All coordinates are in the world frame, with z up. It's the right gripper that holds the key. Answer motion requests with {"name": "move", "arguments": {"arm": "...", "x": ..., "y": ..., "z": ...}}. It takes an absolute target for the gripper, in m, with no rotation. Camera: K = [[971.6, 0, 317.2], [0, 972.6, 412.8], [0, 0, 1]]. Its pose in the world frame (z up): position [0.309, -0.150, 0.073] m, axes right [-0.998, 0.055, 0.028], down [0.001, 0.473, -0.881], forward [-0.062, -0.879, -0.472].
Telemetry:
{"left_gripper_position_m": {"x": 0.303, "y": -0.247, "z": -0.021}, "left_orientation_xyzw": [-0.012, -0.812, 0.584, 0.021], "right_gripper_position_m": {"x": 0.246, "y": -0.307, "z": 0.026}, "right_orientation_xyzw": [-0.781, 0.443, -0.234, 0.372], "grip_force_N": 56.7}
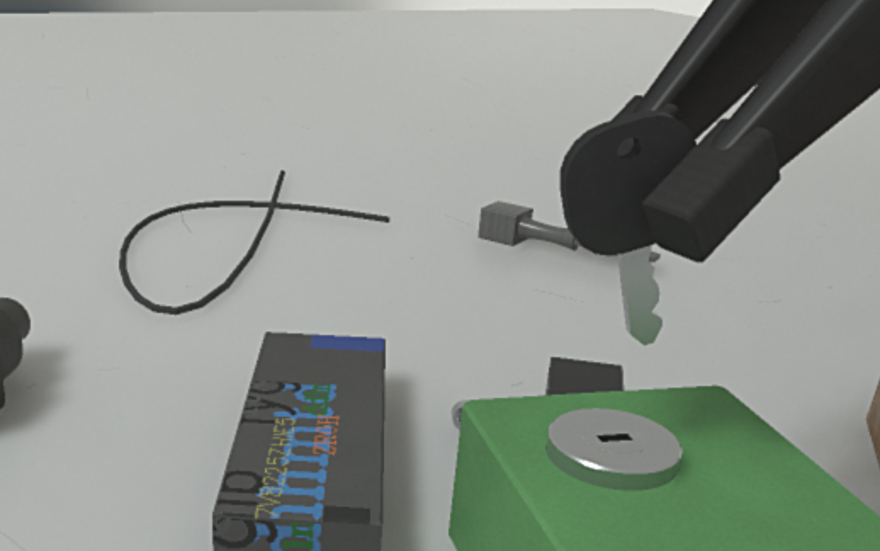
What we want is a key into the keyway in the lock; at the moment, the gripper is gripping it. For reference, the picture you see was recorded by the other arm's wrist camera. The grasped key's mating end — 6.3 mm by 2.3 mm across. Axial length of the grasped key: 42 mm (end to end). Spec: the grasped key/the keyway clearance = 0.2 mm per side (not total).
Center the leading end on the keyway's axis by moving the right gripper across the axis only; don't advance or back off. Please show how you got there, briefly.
Now at {"x": 0.246, "y": -0.307, "z": 0.026}
Move by {"x": 0.003, "y": 0.001, "z": 0.000}
x: 0.246 + 0.003 = 0.249
y: -0.307 + 0.001 = -0.306
z: 0.026 + 0.000 = 0.026
Answer: {"name": "move", "arguments": {"arm": "right", "x": 0.249, "y": -0.306, "z": 0.026}}
